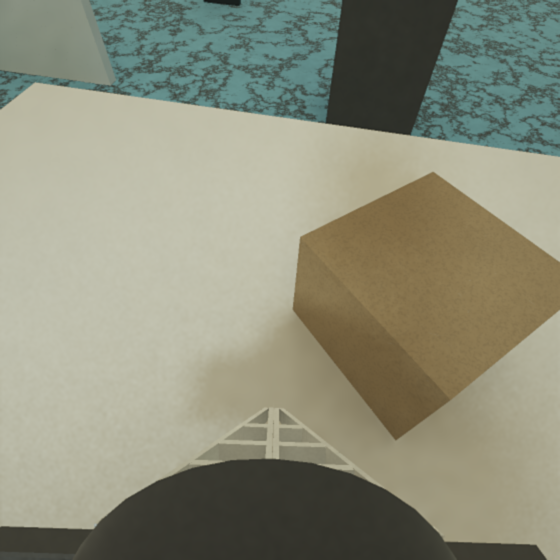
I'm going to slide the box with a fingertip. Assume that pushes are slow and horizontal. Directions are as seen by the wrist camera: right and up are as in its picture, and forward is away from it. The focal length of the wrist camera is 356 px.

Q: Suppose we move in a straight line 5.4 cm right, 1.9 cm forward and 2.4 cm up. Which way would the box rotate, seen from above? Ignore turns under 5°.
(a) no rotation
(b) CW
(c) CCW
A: c

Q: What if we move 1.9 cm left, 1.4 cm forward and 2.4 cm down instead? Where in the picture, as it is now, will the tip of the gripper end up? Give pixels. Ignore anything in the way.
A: (225, 462)

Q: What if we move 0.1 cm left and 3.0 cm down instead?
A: (270, 498)

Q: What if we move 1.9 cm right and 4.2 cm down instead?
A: (326, 533)
